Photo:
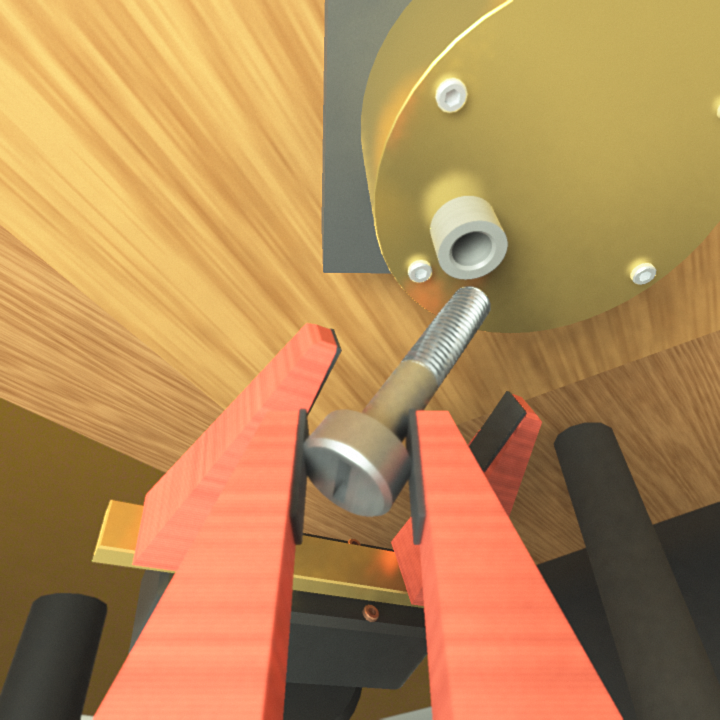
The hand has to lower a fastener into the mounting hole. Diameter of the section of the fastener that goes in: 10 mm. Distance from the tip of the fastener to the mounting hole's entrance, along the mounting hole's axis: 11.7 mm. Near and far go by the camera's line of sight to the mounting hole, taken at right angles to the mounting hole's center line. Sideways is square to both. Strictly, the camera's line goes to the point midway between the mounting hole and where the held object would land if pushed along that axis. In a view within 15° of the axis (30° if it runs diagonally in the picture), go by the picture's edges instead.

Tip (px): (472, 302)
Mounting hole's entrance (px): (472, 251)
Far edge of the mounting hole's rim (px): (477, 266)
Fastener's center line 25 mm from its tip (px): (429, 361)
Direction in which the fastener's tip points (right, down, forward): [0.51, -0.58, 0.63]
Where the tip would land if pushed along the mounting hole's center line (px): (462, 274)
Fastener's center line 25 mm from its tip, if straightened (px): (497, 376)

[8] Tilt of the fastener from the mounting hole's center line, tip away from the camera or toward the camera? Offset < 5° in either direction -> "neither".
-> Away

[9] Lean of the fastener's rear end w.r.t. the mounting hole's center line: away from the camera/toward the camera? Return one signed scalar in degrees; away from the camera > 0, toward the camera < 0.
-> -18

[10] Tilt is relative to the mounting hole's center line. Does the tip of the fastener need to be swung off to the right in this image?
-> No.

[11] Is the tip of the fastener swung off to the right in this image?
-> Yes.

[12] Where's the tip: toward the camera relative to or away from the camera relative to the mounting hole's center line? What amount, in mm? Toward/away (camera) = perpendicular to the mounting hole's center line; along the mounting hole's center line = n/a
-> 5.9 mm away
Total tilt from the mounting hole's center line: 35°
